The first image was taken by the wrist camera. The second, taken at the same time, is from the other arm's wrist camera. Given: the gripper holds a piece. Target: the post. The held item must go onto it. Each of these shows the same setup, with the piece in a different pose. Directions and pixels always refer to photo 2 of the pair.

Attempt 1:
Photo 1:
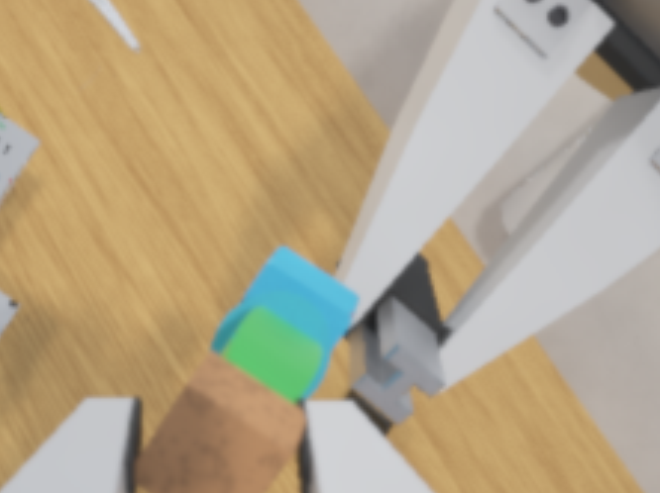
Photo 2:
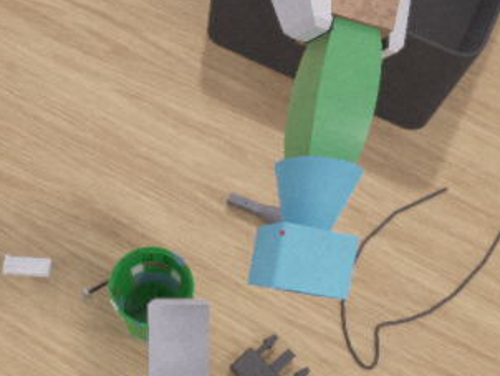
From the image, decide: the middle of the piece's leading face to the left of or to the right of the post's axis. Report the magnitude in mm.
30 mm right
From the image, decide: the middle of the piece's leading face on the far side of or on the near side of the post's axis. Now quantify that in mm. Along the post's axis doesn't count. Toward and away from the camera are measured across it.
4 mm to the far side
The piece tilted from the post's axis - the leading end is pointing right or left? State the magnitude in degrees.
9° left
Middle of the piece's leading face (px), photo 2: (294, 291)
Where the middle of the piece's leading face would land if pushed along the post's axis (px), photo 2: (294, 299)

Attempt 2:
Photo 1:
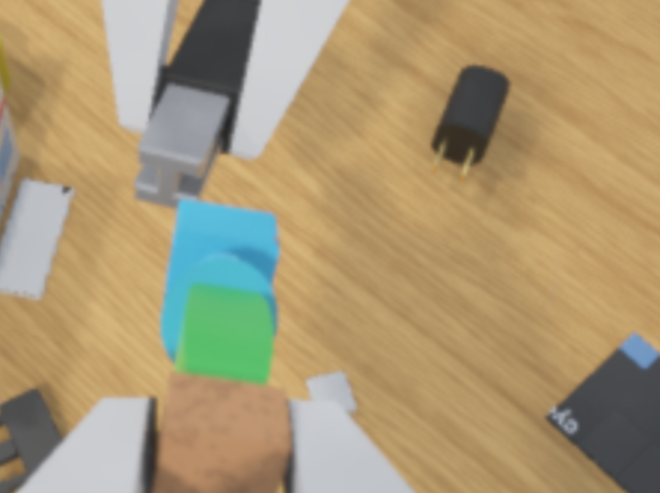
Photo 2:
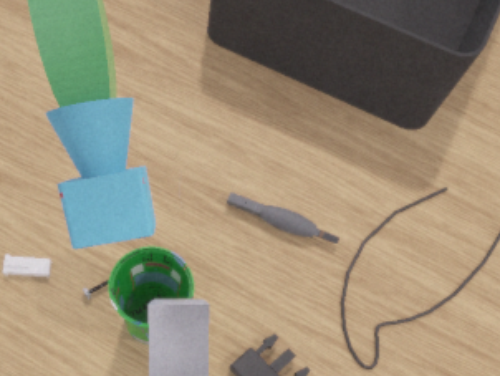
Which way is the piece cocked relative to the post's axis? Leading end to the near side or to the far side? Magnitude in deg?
14° to the far side
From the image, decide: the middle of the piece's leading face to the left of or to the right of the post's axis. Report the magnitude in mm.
16 mm left
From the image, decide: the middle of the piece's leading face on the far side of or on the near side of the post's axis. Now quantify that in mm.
3 mm to the far side
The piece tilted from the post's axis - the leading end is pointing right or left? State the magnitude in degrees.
10° right
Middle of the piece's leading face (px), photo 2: (116, 236)
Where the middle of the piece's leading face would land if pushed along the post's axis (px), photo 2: (117, 299)

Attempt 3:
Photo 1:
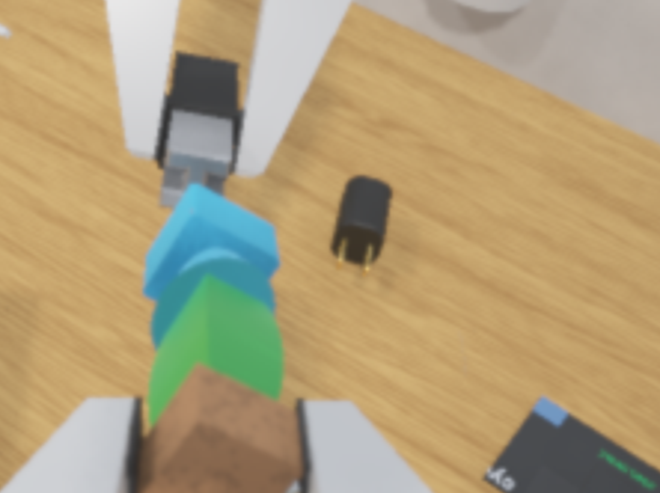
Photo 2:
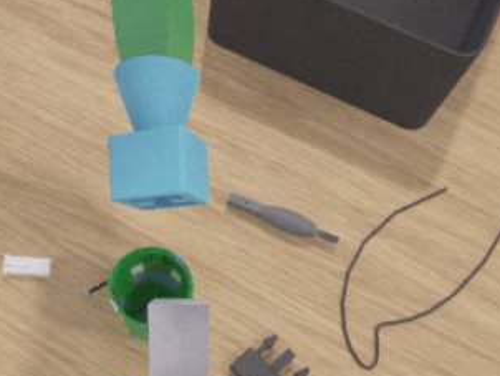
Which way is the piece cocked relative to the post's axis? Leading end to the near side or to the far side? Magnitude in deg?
1° to the near side
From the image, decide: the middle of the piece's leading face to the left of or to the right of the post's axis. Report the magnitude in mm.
4 mm left
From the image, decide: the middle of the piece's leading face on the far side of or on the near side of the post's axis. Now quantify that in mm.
3 mm to the far side
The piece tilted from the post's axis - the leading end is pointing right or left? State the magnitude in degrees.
2° right
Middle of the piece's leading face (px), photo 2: (161, 202)
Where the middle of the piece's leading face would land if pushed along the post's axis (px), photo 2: (161, 299)

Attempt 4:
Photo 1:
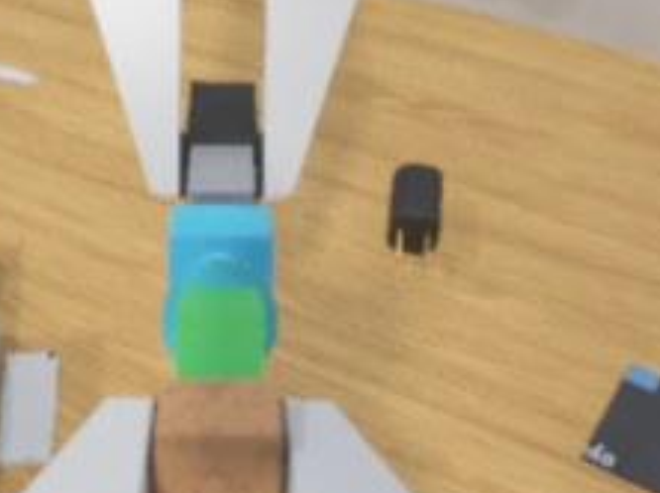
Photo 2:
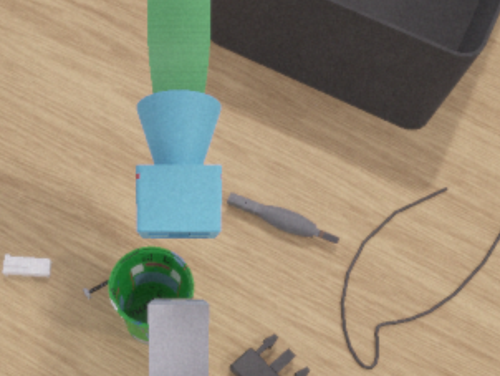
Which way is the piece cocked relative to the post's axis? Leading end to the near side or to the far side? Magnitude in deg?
0°
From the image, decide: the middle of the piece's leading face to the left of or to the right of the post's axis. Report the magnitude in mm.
0 mm
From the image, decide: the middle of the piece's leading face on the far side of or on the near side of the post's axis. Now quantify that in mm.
0 mm
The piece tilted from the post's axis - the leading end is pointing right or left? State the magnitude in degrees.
0°
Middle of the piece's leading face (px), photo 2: (178, 235)
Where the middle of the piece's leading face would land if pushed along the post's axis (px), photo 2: (178, 299)

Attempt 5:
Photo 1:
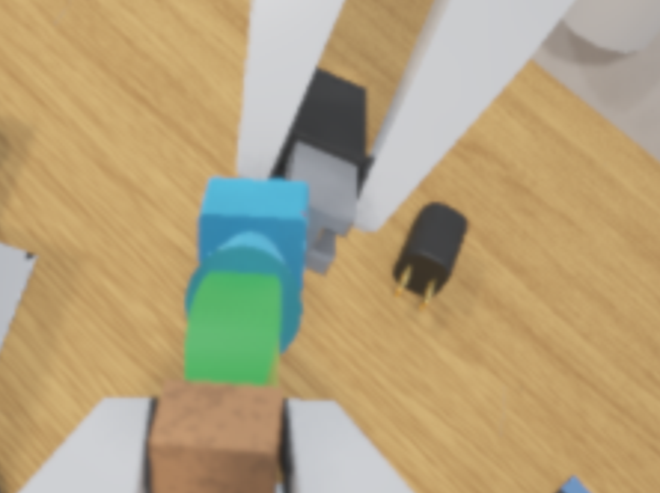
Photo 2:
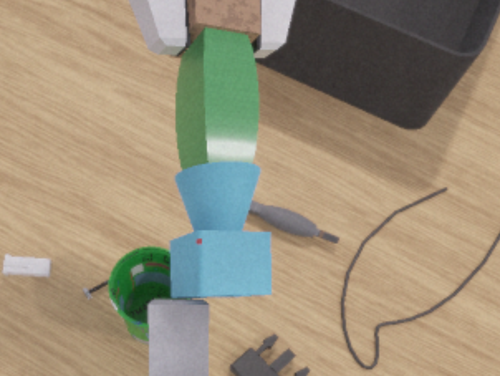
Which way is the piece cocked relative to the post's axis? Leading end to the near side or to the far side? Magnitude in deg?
3° to the near side
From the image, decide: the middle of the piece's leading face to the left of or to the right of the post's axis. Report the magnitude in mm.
11 mm right
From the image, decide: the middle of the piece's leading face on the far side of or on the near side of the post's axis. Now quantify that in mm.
2 mm to the far side
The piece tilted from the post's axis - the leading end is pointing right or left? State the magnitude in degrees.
2° right
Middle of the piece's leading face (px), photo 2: (219, 296)
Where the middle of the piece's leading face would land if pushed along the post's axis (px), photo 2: (219, 299)
